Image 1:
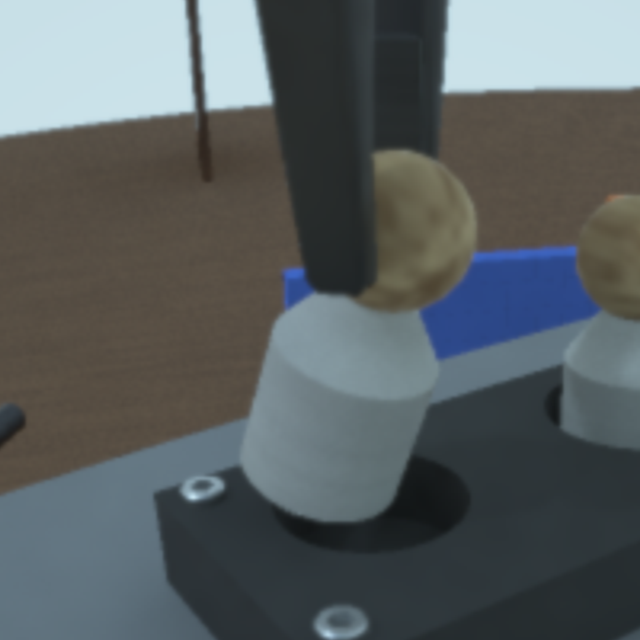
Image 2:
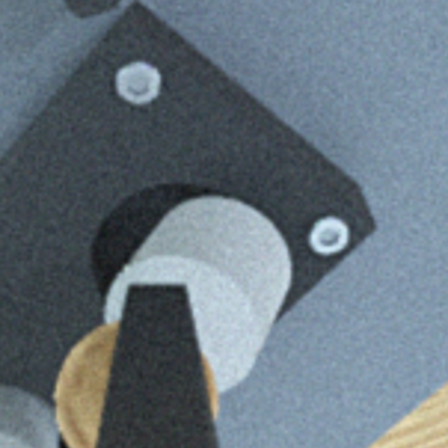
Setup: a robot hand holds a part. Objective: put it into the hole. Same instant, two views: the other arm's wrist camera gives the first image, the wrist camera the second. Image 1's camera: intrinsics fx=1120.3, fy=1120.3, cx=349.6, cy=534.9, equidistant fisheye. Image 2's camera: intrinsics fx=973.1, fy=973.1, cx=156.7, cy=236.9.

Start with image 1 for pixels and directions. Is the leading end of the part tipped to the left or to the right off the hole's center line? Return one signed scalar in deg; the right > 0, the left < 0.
-17

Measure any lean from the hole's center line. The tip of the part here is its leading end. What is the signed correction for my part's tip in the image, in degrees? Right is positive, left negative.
17°

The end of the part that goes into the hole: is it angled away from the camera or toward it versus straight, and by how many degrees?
Away from the camera, 8°

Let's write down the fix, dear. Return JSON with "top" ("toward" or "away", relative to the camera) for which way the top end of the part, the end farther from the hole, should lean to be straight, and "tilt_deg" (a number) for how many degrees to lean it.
{"top": "away", "tilt_deg": 8}
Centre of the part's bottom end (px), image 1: x=317, y=471
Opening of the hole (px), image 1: x=371, y=498
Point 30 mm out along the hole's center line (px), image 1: x=363, y=293
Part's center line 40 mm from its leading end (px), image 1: x=402, y=207
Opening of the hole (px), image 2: x=177, y=262
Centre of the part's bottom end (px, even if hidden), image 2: x=221, y=261
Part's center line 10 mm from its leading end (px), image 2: x=201, y=293
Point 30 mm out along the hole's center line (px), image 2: x=181, y=377
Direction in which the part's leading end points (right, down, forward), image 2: [0.33, -0.43, 0.84]
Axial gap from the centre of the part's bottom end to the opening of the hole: 5.0 mm
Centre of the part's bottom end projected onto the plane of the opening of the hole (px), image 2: x=219, y=245
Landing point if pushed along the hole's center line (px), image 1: x=320, y=503

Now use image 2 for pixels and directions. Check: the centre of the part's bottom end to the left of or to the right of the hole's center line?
Right

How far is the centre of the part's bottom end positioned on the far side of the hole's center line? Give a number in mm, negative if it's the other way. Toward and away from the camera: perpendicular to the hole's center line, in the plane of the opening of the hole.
-2.4

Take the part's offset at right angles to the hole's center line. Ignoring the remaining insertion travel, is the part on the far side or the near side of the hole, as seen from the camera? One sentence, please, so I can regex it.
It is on the near side.
